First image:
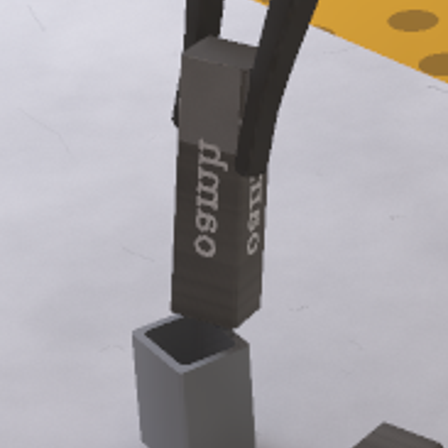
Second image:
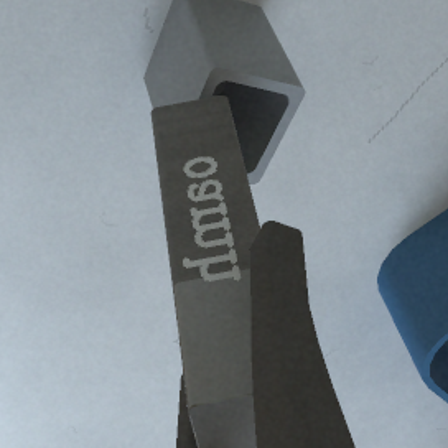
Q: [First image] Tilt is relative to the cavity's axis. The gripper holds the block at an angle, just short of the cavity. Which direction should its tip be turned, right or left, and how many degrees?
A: Right, 6 degrees

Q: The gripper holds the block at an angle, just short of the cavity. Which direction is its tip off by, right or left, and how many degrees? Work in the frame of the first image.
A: Left, 6 degrees

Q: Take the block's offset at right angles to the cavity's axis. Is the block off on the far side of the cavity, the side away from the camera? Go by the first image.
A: Yes

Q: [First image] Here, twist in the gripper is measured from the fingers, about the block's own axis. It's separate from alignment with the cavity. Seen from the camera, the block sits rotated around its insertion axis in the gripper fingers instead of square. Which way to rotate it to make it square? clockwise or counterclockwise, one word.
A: clockwise

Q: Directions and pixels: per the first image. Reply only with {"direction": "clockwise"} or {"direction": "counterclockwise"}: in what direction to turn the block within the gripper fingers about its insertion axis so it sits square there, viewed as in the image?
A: {"direction": "clockwise"}

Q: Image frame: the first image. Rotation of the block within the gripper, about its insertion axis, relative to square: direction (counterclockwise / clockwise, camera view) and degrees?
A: counterclockwise, 30°

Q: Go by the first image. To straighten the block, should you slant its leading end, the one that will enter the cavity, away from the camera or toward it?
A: away

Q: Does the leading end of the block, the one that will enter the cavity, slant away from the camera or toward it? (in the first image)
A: toward

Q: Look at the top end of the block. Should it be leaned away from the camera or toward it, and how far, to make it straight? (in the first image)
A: Toward the camera, 3 degrees

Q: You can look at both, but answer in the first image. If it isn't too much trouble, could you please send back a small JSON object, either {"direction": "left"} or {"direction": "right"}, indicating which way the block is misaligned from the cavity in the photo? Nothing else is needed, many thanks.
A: {"direction": "right"}

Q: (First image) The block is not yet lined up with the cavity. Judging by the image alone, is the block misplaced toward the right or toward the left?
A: Toward the right

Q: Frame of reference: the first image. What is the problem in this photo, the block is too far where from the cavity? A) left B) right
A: B

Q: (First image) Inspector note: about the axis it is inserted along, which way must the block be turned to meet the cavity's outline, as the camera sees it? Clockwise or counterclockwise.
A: clockwise

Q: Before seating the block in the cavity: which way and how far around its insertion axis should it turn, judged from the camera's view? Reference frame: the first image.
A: clockwise 30°

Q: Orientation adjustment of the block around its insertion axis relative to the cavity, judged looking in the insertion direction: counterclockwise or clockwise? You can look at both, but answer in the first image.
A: clockwise
